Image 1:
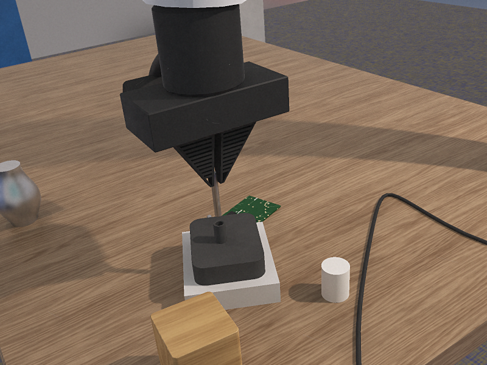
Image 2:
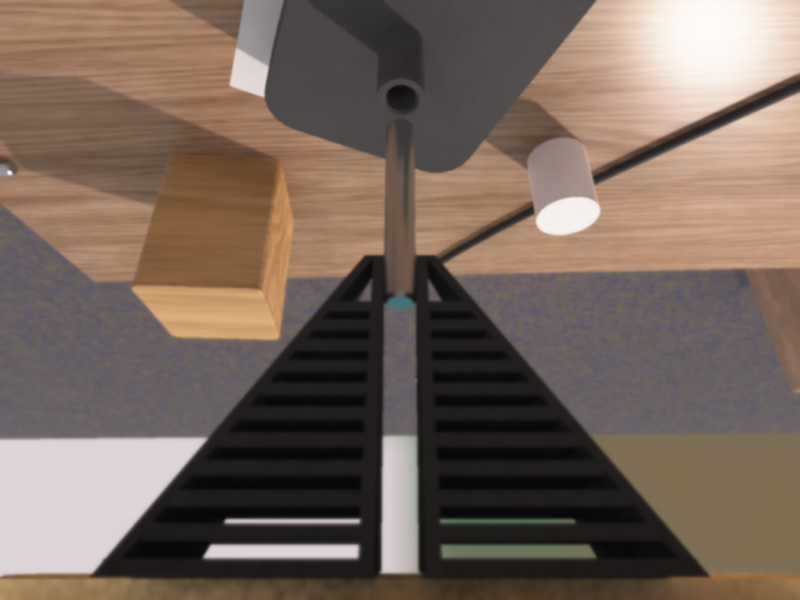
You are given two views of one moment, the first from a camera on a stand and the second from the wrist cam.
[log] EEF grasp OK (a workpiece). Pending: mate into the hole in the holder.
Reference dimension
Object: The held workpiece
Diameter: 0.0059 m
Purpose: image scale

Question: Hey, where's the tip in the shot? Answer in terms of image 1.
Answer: (218, 215)
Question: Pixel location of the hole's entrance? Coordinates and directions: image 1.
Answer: (219, 223)
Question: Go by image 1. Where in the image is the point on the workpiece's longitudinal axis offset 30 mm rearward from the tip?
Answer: (214, 185)
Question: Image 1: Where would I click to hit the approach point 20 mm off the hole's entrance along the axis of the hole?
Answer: (216, 203)
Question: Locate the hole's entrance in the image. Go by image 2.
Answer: (400, 99)
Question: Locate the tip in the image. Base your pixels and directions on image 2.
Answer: (400, 126)
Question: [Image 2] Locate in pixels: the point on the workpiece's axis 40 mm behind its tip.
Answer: (400, 293)
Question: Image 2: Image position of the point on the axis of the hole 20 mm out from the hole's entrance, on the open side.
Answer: (401, 169)
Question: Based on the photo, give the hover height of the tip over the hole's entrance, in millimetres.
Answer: 7.8 mm
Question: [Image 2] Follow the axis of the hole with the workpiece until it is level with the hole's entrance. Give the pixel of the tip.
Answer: (400, 101)
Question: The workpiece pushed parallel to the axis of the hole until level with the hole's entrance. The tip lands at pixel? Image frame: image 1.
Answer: (219, 223)
